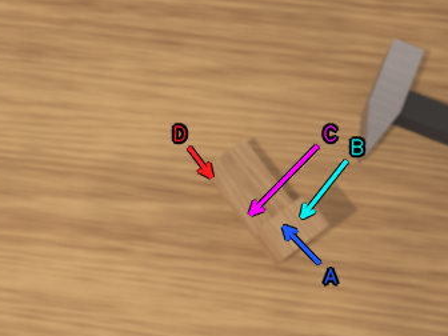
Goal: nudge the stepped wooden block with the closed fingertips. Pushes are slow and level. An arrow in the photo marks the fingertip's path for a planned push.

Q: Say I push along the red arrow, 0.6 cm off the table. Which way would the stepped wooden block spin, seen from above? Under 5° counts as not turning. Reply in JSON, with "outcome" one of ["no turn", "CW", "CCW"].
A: {"outcome": "no turn"}
